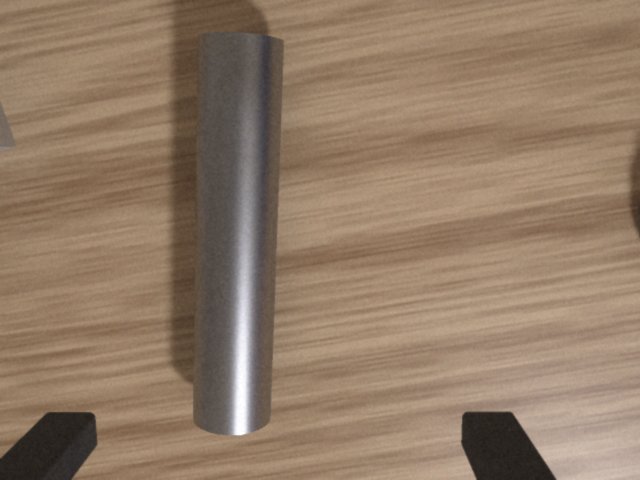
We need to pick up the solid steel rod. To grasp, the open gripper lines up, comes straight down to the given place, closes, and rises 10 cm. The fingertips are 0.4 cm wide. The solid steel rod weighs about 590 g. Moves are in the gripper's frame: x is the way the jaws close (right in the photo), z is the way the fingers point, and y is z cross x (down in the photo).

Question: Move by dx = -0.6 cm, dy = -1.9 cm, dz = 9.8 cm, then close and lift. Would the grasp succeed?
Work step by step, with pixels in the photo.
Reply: Open fingertips: (181, 244) and (383, 243)
Their height above the table: 1.2 cm
Way in: clear.
The fingers overlap it by 1.5 cm from their tips.
Width at the pads: 2.7 cm
Once gripped, the pads press on it head-on.
Weight: about 590 g
Center of mass: (236, 237), 0.3 cm horizontally from the middle of where it's gripped
The pads can hold that.
Answer: Yes.
